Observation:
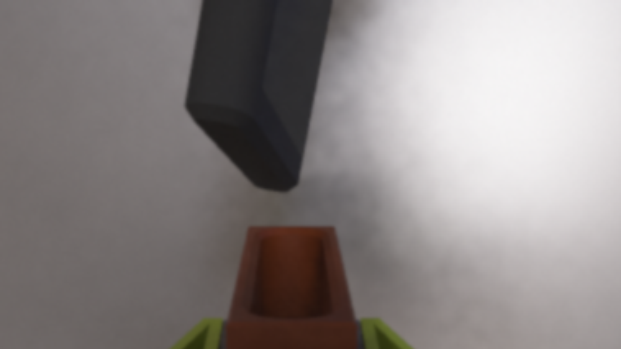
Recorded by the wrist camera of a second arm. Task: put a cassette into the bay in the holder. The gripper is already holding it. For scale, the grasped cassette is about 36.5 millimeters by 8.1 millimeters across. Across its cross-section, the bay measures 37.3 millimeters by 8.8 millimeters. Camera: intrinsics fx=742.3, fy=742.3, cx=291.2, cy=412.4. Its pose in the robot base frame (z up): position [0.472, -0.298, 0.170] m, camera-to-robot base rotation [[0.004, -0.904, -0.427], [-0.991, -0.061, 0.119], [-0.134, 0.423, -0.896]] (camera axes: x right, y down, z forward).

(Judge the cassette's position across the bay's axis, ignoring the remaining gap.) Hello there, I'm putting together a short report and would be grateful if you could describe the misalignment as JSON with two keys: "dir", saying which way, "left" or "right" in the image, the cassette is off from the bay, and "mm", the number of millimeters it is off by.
{"dir": "left", "mm": 5.3}

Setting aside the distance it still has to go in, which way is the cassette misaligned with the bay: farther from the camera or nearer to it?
Farther

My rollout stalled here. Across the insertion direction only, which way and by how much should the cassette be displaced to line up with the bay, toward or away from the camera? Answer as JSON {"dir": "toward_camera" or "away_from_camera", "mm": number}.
{"dir": "toward_camera", "mm": 12.5}

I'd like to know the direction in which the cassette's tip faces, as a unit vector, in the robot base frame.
[-0.93, 0.14, 0.35]

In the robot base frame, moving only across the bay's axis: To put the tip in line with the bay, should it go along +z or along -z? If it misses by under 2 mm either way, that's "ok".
+z

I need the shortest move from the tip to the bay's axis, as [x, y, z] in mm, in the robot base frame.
[-0.4, -7.3, 11.4]

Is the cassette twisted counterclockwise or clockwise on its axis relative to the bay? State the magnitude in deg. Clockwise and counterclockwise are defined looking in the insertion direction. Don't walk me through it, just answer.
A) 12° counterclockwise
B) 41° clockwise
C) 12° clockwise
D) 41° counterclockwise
C

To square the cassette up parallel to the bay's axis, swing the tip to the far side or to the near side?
Far side

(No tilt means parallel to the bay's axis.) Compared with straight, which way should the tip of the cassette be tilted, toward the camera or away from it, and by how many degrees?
Away from the camera, 21°

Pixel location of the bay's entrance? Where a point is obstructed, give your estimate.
[291, 264]

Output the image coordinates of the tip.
[248, 162]

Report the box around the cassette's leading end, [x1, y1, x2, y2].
[196, 120, 286, 191]

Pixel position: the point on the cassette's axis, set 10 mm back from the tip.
[262, 84]

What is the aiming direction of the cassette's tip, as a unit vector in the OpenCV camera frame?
[-0.19, 0.98, 0.10]

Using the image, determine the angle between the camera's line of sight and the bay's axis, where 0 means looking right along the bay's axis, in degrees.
74°

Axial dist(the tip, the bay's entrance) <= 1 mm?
No

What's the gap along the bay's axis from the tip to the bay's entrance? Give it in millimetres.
10.2 mm

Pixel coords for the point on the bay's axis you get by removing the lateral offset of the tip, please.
[291, 178]

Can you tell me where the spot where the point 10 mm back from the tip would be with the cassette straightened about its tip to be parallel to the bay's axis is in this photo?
[246, 78]

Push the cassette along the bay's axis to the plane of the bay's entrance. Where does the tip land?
[250, 239]
